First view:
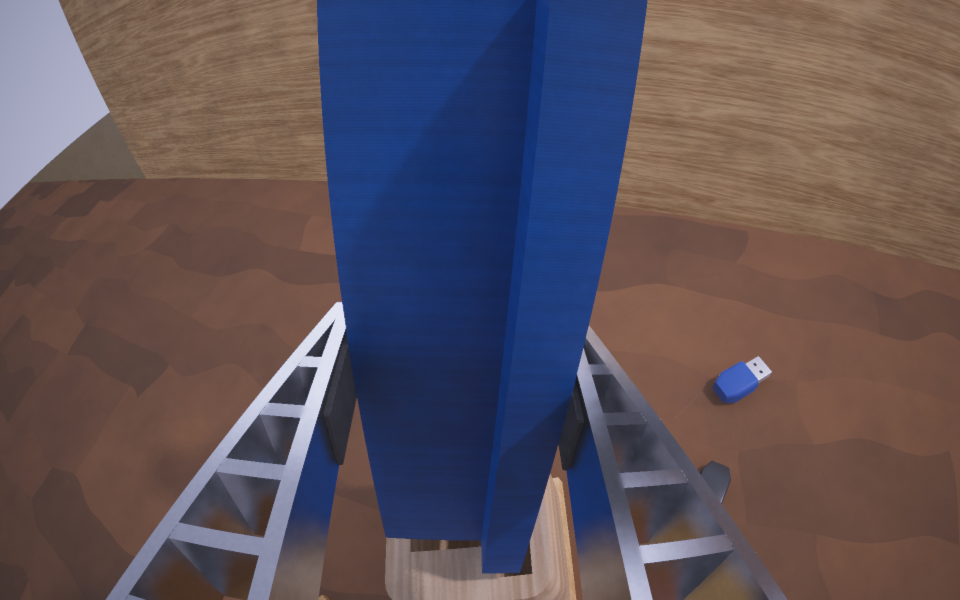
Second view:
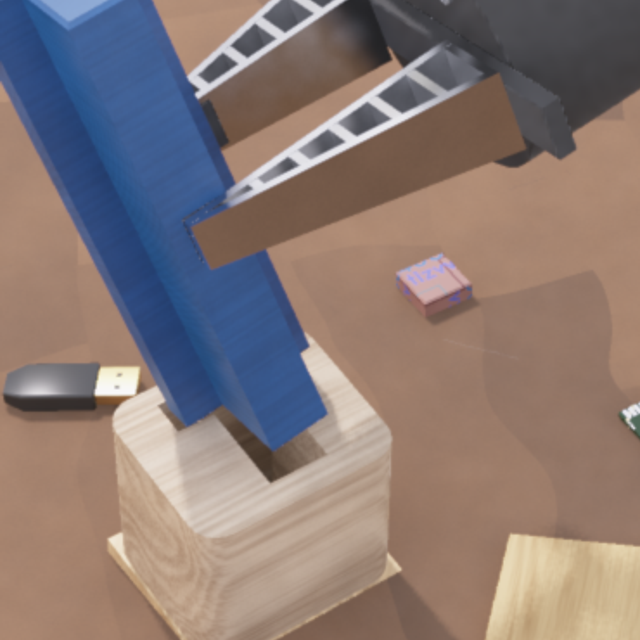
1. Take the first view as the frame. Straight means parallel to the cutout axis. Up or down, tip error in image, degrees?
Down 11.5°

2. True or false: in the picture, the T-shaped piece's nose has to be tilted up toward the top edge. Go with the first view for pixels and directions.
True

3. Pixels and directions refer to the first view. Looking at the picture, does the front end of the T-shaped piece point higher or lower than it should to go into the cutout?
lower

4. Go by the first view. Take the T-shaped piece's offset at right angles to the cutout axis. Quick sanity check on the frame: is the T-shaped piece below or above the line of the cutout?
Below

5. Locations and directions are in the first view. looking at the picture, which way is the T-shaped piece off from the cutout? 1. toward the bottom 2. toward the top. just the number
1

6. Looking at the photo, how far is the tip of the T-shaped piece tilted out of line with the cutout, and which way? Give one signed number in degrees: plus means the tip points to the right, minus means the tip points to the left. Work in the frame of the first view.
-17.6°

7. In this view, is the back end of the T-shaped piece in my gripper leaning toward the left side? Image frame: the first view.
No

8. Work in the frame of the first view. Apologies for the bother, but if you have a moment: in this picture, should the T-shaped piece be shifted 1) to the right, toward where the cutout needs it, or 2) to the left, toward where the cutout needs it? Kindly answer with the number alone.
1

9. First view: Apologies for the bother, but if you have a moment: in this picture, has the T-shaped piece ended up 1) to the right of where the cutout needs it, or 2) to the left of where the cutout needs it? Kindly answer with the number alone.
2

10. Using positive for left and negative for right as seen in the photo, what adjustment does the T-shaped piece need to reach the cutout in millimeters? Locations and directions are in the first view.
-2.2 mm
